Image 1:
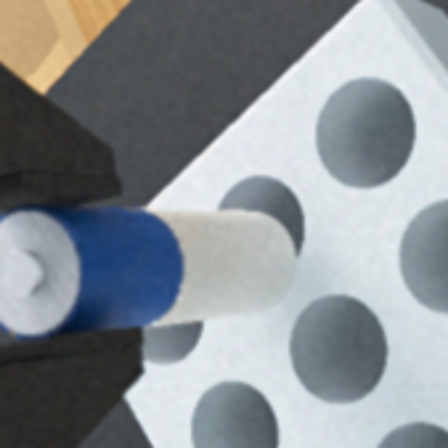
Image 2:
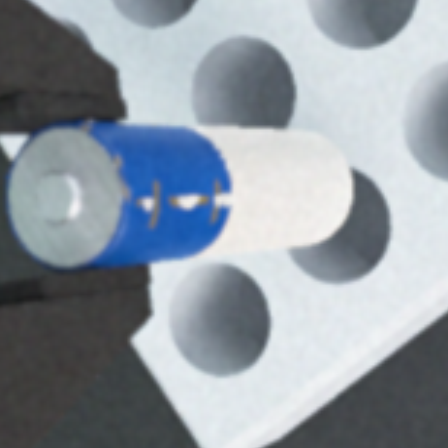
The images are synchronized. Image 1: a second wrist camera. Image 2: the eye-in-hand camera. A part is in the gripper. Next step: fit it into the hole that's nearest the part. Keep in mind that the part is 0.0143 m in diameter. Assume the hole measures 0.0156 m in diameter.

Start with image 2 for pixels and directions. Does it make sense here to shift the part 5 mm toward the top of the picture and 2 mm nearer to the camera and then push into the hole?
No. That move goes the wrong way. Tilt the part's back end 3° nearer to the camera, pivoting on its tip. Shift the part 5 mm toward the bottom of the picture and 2 mm nearer to the camera. Then push it straight in.
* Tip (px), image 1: (252, 262)
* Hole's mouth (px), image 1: (258, 228)
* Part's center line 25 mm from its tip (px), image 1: (156, 267)
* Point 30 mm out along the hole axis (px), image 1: (133, 222)
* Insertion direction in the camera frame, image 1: [0.51, -0.01, 0.86]
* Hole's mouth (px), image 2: (335, 224)
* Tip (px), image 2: (301, 187)
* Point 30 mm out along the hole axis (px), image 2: (234, 242)
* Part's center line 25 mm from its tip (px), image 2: (200, 191)
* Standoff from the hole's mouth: 5 mm
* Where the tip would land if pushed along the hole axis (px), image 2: (318, 186)
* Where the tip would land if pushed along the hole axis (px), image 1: (271, 262)
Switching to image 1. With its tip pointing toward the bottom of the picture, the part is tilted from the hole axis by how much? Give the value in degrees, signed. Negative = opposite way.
-1
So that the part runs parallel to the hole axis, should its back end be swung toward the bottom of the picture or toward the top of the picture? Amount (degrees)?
1° up
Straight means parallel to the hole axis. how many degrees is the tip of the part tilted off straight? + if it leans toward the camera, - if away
-4°
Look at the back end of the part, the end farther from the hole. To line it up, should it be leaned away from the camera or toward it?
Away
